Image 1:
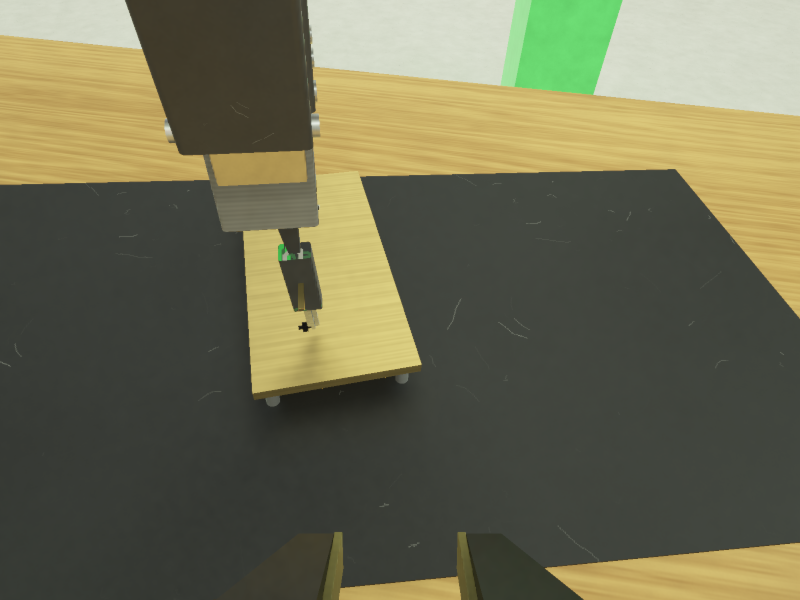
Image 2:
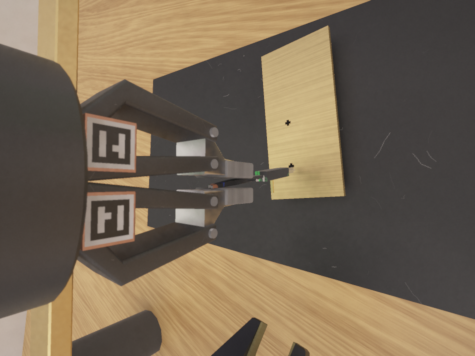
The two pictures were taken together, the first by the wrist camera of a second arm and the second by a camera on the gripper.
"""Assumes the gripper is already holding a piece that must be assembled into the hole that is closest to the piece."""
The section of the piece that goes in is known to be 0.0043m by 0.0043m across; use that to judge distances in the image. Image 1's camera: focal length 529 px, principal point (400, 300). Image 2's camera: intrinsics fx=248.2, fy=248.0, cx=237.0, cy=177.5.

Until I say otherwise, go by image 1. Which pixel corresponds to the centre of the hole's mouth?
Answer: (305, 326)
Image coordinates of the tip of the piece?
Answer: (313, 324)
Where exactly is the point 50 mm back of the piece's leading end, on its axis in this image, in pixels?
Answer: (290, 233)
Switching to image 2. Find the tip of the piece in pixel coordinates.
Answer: (292, 169)
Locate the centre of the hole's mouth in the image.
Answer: (291, 166)
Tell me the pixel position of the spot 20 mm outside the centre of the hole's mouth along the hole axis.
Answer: (279, 164)
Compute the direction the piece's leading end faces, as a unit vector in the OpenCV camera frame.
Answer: [0.67, -0.13, 0.74]
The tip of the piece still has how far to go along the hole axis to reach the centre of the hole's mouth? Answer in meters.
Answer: 0.0046 m
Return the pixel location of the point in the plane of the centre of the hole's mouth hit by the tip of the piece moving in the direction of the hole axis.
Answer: (295, 170)
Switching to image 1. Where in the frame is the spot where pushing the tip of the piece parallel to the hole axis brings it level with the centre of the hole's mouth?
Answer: (314, 332)
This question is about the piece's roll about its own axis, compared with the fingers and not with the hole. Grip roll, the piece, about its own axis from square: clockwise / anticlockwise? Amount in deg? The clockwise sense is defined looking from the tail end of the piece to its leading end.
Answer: Can't tell exactly from this view: probably between 17° clockwise and 11° anticlockwise. A closer look or another angle would help.
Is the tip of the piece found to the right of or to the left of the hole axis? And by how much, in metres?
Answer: Right, 0.0033 m
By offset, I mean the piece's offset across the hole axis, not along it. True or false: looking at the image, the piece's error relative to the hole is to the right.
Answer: True
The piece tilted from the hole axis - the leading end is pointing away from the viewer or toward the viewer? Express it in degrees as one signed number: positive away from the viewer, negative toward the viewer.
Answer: +8
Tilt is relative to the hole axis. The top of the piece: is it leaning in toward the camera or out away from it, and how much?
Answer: In toward the camera, 8 degrees
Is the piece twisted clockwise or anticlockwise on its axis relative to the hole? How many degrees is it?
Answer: Unclear from this view: somewhere between 17° clockwise and 11° anticlockwise. I'd look again from closer, or from another side.
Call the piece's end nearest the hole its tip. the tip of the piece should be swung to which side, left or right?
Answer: left
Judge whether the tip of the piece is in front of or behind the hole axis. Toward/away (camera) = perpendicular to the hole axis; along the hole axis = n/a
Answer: In front
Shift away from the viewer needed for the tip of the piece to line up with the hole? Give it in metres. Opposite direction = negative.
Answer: +0.0036
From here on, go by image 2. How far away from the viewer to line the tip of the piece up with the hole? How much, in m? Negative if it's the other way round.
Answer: +0.0039
